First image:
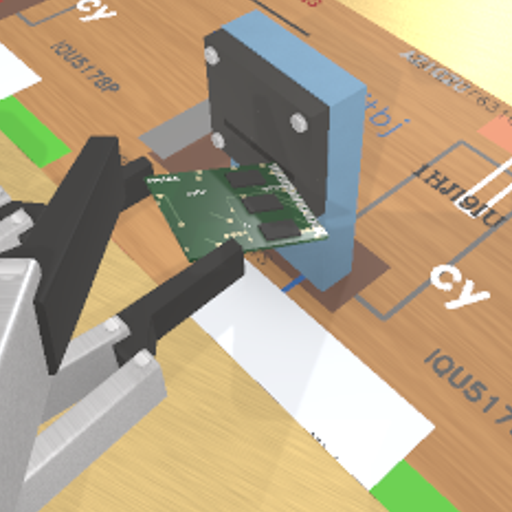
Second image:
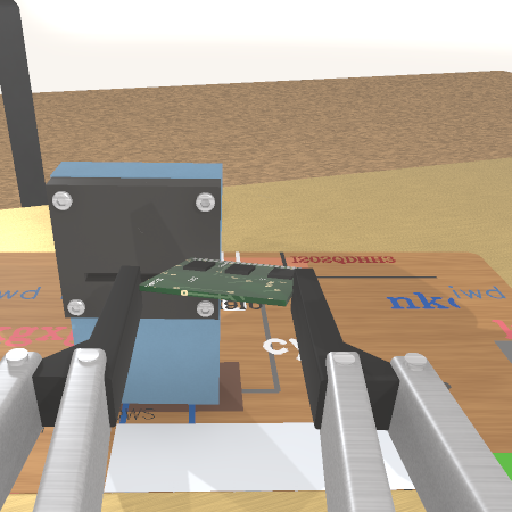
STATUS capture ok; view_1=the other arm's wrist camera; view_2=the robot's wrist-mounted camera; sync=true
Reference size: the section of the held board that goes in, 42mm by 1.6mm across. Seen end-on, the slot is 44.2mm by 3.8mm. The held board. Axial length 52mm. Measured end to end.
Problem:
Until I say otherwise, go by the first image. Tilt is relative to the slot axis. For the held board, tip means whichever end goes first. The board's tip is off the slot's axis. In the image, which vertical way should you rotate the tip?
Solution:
Up

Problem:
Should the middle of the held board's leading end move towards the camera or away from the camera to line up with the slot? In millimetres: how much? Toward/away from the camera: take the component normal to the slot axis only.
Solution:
away, 34.7 mm

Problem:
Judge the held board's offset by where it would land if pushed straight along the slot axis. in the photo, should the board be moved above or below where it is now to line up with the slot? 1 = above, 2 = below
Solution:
1

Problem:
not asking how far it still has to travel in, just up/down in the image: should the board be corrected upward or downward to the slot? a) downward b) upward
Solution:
b

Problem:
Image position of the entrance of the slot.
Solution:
(258, 149)

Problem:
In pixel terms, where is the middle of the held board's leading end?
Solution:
(301, 199)

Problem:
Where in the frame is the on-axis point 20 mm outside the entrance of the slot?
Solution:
(218, 172)

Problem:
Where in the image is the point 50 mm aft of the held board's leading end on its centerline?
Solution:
(170, 216)

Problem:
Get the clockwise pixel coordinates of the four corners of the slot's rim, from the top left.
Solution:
(224, 118), (294, 175), (294, 182), (224, 125)

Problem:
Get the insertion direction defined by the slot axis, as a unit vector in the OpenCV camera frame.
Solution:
[0.74, -0.48, 0.48]

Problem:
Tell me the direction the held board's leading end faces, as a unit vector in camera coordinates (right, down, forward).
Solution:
[0.85, -0.12, 0.52]

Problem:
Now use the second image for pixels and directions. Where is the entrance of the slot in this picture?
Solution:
(141, 277)

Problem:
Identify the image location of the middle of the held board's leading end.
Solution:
(247, 264)

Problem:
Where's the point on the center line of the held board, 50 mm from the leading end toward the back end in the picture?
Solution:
(211, 294)

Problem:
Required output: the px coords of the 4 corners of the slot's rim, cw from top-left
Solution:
(83, 272), (197, 274), (197, 282), (84, 281)

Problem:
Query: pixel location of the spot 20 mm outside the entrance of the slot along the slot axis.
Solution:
(134, 303)

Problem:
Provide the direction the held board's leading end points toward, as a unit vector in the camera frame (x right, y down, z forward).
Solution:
[0.25, -0.23, 0.94]

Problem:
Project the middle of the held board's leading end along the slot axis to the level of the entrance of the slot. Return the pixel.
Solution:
(246, 249)

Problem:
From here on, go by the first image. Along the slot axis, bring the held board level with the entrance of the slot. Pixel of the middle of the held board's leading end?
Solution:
(327, 182)

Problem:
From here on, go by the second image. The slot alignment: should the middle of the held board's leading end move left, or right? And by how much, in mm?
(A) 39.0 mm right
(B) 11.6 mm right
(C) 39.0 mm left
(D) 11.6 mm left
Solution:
C

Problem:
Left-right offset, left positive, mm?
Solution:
-39.0 mm
